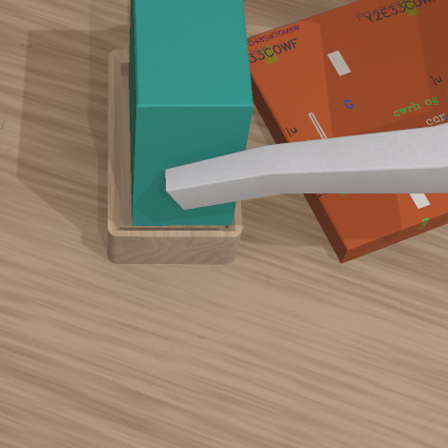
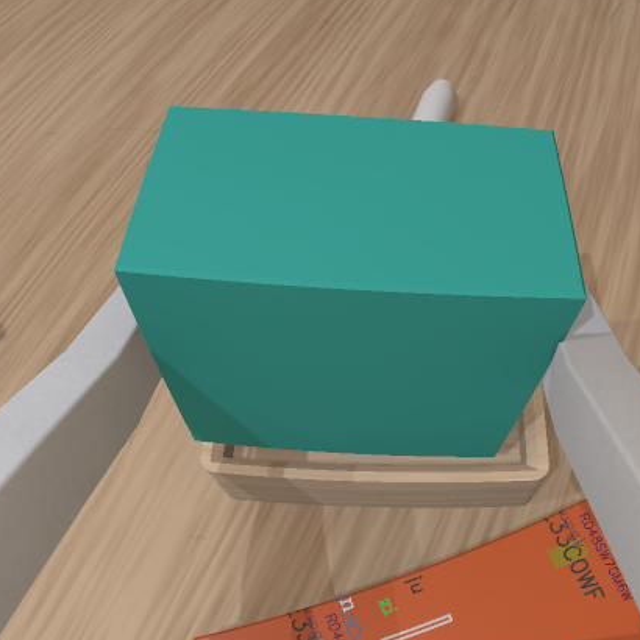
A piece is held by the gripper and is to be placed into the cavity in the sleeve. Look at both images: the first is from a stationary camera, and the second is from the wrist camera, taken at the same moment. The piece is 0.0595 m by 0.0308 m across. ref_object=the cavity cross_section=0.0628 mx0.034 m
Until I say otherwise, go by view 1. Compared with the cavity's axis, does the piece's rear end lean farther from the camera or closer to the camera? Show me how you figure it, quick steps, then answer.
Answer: If it were straight, the piece would be seen about 31° from end-on
It's seen about 36° from end-on
Its rear end leans 36 - 31 = 5° farther from the camera, so its lower end points closer to the camera
So: Farther
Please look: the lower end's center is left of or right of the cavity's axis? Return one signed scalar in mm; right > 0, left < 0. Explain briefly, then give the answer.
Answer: Lower end at (177, 147), cavity at (172, 139)
Gap along the axis ≈ 3.9 mm
Pushed straight in, it lands at (177, 153)
Its miss has a component of 6.2 px right
Scale that way ≈ 3.07 px/mm
Offset = 6.2 / 3.07 = 2.0 mm
So: 2.0
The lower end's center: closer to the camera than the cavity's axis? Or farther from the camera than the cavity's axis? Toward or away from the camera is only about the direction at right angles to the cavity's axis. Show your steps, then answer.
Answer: View 1: lower end at (177, 147), cavity at (172, 139)
View 2: lower end at (347, 384), cavity at (375, 387)
Let g be the gap along the axis, d the offset away from view 1's camera, and s the offset to the right in view 1
s ≈ 2.0 mm
In view 1 it looks -2.6 mm out along the axis: 0.51 g + 0.86 d = -2.6
In view 2 it looks -5.7 mm across the axis (right is positive): 0.97 d - 0.24 s = -5.7
Solving: g = 4.0 mm, d = -5.4 mm
So: Closer
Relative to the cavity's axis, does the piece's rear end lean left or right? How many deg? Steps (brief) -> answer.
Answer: Lower end at (177, 147)
50 mm back along its center line: (187, 45)
If it were straight, that would be at (188, 58)
The difference has a component of 2.4 px left
At about 3.53 px/mm, that's 2.4 / 3.53 = 0.7 mm
Its rear end leans asin(0.7 / 50) = 1° that way, so its lower end points right
So: Left, 1 deg
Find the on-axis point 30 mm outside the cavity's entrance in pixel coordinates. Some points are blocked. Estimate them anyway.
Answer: (178, 88)
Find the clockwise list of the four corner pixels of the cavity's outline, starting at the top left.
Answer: (120, 59), (220, 59), (229, 225), (120, 224)
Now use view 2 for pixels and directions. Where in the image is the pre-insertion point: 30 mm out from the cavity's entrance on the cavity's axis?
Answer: (368, 315)
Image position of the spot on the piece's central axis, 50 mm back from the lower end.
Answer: (353, 239)
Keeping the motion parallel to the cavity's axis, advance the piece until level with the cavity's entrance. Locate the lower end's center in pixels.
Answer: (349, 392)
